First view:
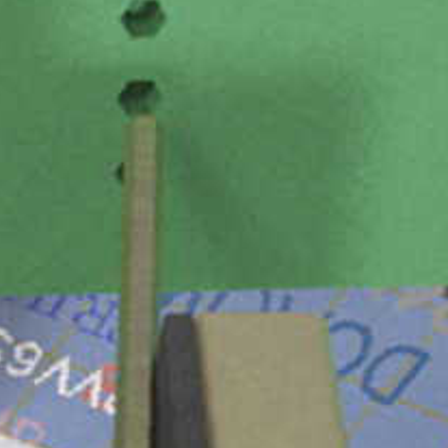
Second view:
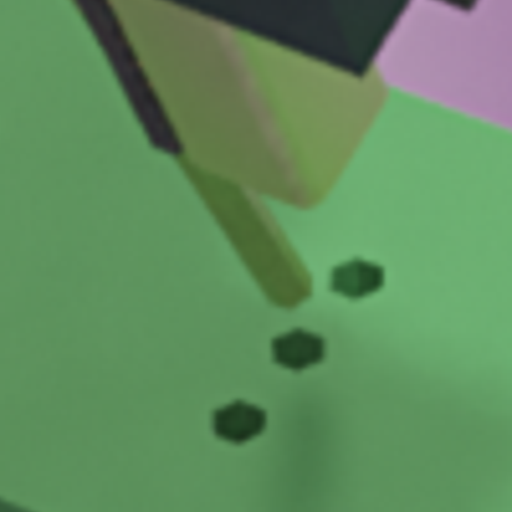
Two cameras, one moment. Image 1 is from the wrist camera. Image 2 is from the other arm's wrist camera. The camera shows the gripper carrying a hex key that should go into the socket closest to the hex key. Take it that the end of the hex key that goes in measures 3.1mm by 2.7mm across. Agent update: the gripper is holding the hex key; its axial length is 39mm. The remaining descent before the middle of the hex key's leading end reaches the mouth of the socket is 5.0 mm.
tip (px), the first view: (144, 125)
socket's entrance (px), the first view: (139, 98)
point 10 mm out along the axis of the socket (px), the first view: (152, 157)
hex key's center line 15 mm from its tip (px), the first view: (140, 275)
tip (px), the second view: (291, 290)
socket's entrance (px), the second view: (297, 349)
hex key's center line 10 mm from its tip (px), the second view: (237, 206)
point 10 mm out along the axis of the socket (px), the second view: (286, 233)
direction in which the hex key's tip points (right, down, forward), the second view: [0.31, 0.38, 0.87]
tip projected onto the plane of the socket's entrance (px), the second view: (297, 347)
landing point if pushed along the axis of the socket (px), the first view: (138, 97)

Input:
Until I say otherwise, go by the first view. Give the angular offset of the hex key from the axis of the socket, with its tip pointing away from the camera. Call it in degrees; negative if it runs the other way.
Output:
-17

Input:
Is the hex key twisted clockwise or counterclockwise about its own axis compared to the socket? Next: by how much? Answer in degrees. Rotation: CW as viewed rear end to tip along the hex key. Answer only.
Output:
2° clockwise

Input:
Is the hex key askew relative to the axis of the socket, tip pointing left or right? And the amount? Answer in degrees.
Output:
10° right
